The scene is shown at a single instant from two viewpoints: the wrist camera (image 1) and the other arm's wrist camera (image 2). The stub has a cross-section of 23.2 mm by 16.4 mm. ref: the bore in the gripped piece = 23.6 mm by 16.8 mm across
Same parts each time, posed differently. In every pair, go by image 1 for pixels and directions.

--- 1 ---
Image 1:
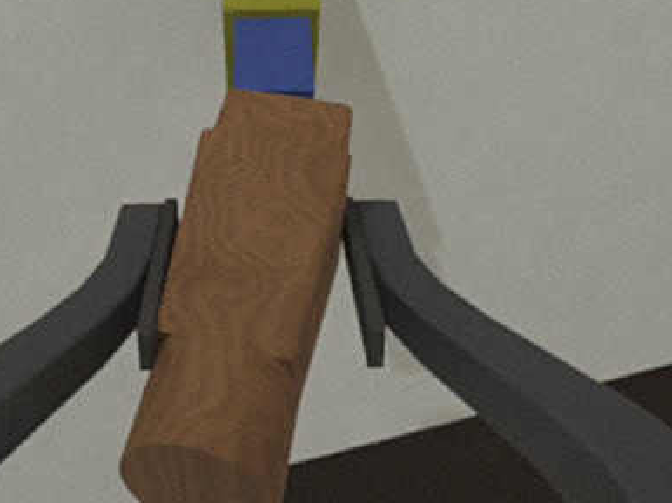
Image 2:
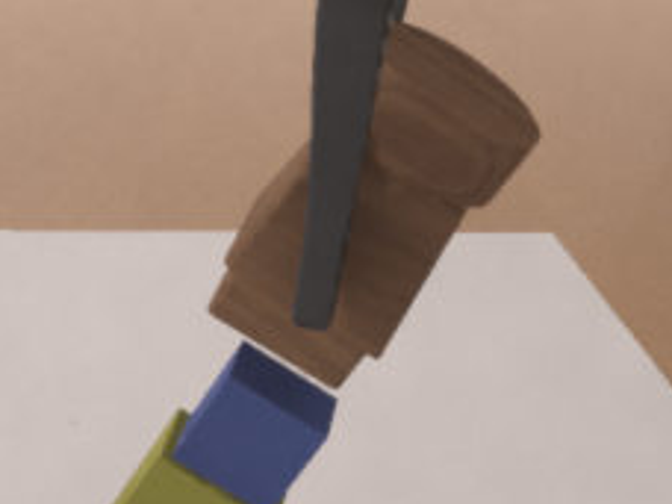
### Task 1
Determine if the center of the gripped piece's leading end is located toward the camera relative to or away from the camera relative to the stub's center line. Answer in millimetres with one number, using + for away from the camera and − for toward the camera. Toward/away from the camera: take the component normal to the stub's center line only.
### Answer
-7.4

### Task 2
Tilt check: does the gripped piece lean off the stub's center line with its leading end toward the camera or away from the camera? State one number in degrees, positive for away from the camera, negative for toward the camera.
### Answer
+2

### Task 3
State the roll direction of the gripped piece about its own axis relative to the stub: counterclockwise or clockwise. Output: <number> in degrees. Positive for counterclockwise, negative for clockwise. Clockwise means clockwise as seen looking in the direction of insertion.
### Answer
0

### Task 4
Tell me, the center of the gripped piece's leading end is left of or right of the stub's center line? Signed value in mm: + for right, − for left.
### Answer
+2.6

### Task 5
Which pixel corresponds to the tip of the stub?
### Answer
[273, 129]

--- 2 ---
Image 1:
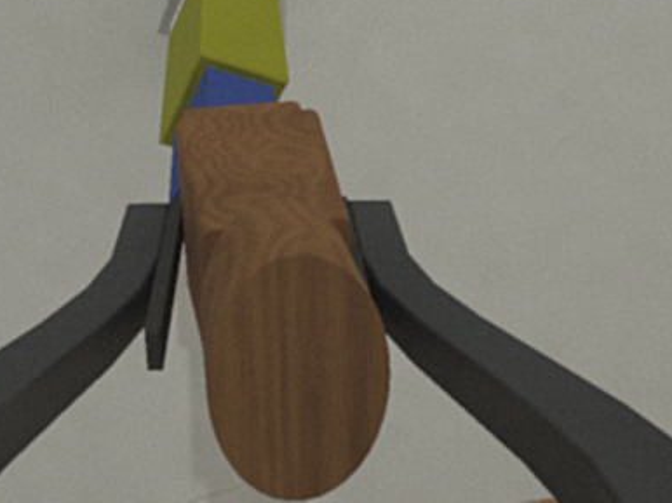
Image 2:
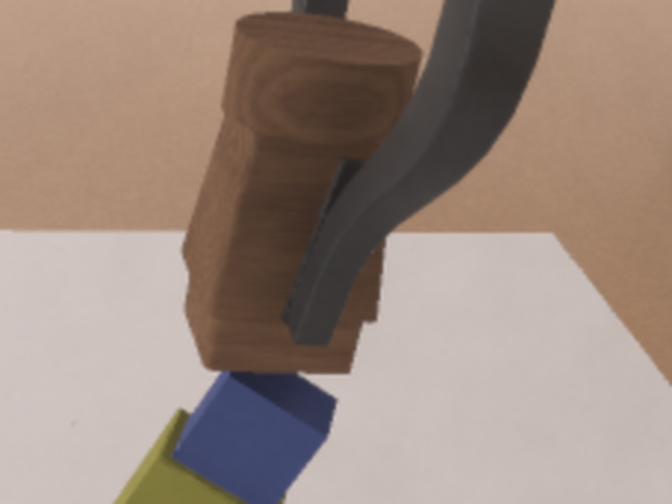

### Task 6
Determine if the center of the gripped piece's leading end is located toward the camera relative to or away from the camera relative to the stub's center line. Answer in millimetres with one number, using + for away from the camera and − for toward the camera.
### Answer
-7.2

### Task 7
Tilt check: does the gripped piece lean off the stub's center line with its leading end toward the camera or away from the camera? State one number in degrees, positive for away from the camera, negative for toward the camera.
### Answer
+20

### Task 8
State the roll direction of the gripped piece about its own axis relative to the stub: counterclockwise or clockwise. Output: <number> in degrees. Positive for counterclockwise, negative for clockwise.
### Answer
+24

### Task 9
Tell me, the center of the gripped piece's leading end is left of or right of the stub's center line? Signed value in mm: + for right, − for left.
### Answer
+4.5

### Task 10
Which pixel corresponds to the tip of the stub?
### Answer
[222, 182]

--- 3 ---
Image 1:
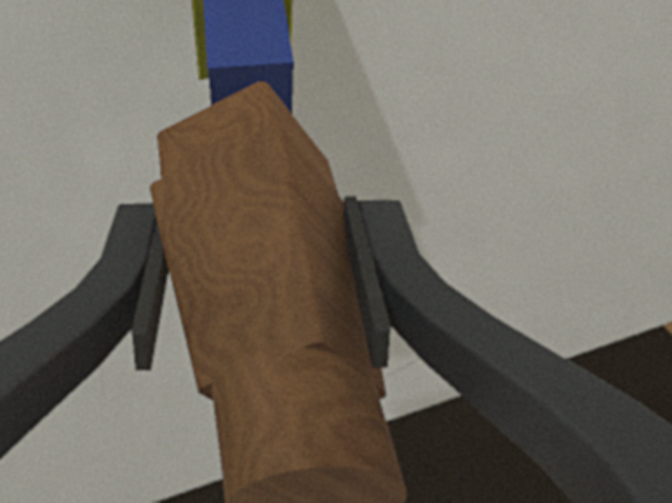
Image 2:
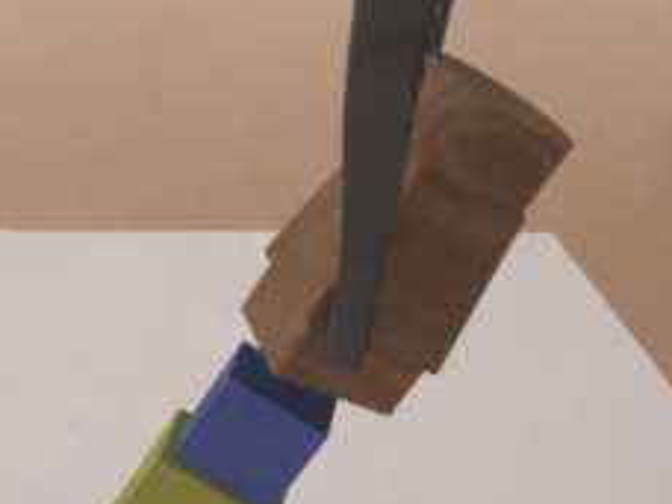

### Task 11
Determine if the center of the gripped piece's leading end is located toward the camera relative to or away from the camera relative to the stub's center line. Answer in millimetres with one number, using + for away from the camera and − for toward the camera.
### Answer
+1.5

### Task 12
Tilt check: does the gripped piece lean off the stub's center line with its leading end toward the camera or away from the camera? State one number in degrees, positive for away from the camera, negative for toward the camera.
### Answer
-1

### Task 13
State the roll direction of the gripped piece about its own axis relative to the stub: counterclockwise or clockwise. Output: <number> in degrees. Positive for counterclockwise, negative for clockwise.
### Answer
+27

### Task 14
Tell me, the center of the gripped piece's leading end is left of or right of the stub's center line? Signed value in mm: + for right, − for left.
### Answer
-1.9

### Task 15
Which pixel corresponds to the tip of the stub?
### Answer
[251, 107]

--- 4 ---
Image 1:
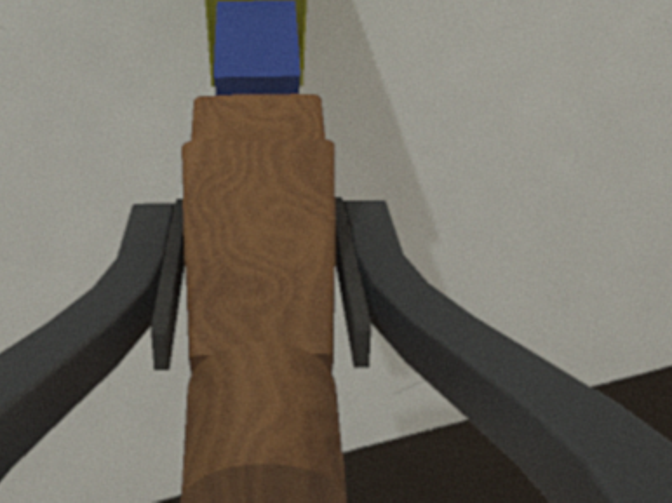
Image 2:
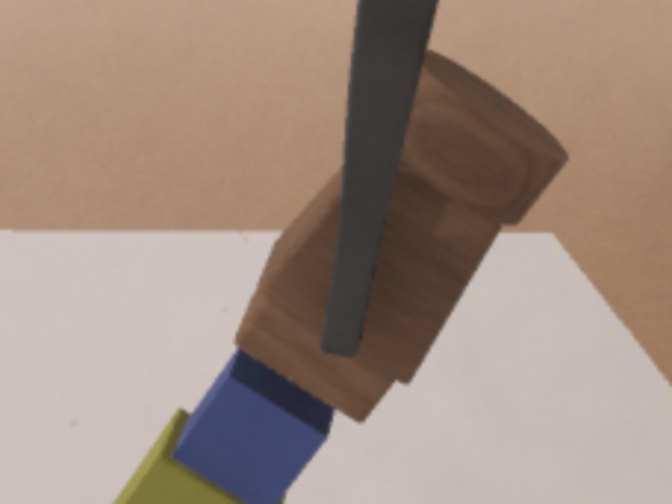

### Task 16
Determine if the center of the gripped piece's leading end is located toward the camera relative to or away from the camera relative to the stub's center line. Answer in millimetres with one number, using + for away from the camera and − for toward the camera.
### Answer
0.0

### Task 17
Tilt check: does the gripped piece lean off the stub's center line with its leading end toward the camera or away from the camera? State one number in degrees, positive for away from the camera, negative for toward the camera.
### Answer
0

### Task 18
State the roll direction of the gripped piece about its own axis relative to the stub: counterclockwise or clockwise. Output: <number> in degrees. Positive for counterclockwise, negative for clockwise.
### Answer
0

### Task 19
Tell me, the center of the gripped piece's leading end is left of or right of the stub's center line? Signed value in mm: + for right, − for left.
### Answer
0.0

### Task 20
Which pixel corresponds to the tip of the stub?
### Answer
[257, 118]

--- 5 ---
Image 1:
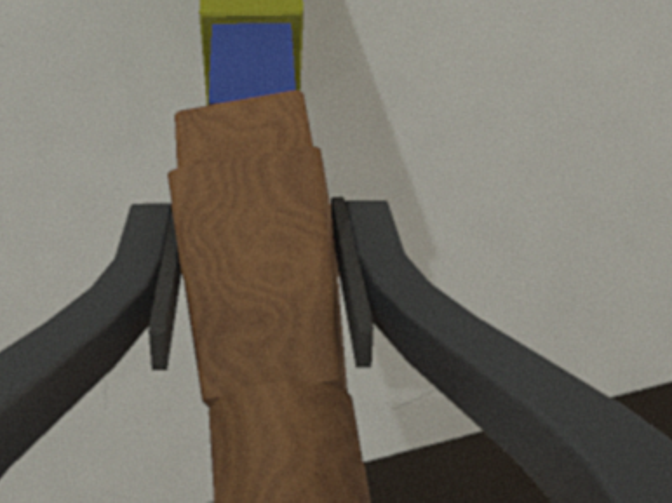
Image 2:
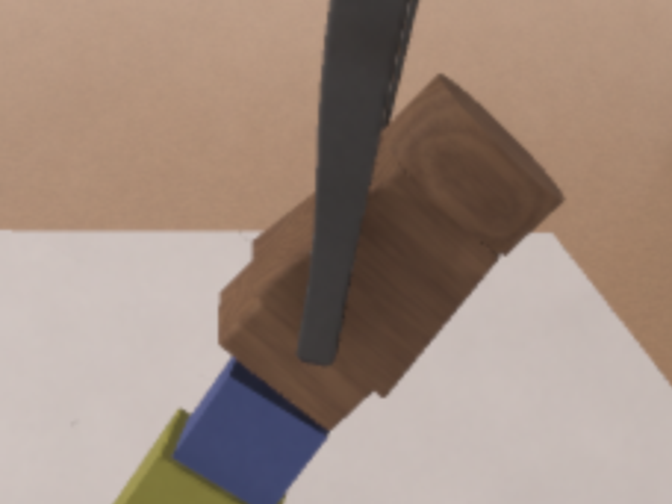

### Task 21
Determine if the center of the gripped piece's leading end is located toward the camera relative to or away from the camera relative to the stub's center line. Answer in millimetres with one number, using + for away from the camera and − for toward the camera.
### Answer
-4.9

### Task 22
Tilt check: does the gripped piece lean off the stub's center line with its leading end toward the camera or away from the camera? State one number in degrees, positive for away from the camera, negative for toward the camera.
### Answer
-10

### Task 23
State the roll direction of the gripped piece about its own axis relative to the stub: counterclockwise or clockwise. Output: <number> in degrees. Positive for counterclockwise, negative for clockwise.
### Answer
+9

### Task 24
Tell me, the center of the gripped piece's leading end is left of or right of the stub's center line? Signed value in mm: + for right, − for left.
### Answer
-0.4

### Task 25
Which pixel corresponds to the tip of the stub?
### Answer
[253, 143]

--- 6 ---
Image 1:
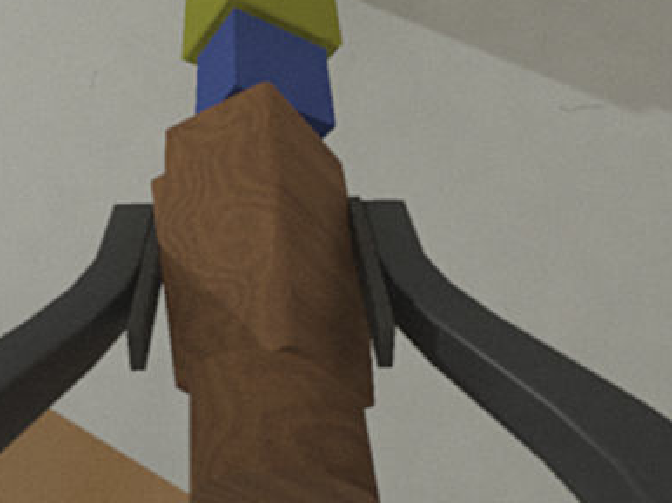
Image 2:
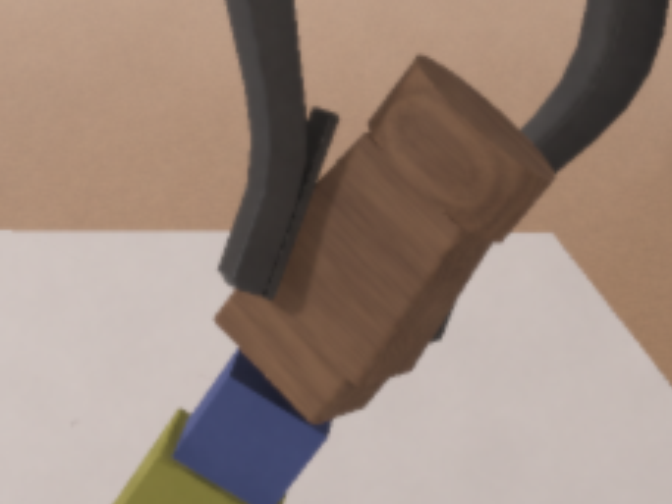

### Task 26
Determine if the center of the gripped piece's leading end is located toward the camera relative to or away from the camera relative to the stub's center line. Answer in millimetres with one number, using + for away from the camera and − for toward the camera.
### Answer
-1.0

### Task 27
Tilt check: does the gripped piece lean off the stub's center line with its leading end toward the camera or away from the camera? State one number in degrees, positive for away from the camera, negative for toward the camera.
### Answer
0

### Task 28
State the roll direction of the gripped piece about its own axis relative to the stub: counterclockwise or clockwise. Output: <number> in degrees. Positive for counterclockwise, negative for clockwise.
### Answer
-27

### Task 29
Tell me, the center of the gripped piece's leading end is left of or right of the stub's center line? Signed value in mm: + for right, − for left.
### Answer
-1.7

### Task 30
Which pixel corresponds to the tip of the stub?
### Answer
[264, 131]
